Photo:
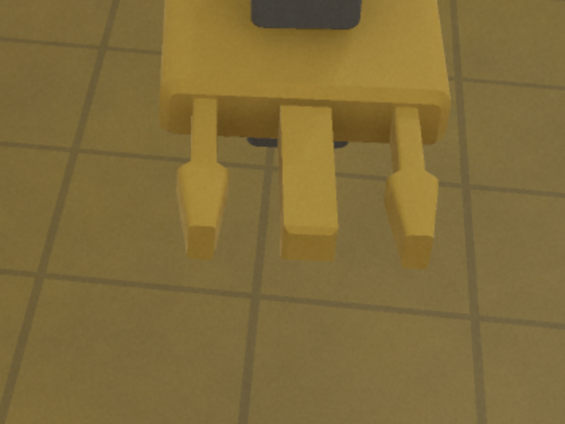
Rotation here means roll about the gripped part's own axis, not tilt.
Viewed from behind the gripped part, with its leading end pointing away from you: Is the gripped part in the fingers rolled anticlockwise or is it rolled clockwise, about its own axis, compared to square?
anticlockwise
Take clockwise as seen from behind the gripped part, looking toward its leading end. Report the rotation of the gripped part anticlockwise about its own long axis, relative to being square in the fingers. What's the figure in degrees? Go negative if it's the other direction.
+2
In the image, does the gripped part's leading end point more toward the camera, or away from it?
toward
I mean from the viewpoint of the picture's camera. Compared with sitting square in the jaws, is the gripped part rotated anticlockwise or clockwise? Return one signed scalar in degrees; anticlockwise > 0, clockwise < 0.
-2
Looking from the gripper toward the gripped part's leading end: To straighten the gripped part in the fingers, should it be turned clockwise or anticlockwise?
clockwise
